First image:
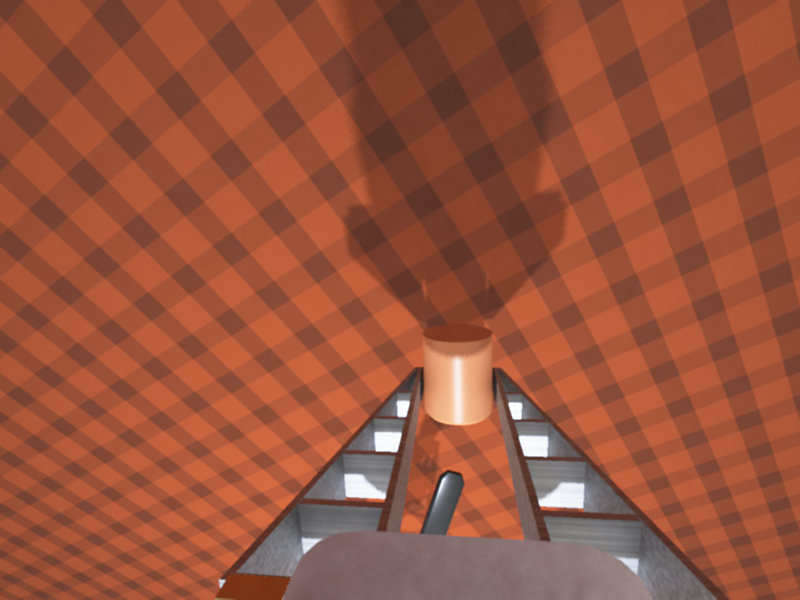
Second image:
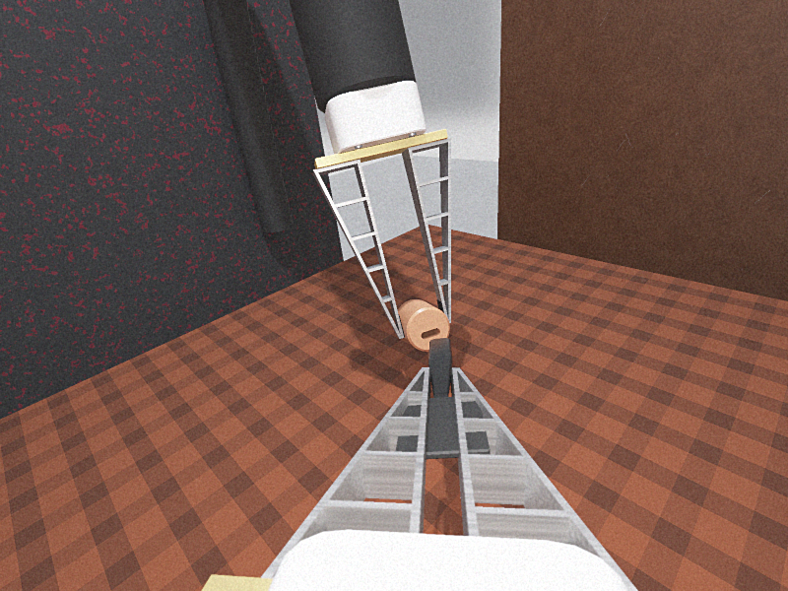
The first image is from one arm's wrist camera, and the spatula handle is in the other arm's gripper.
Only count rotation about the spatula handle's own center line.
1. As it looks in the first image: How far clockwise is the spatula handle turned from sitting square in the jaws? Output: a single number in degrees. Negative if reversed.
5
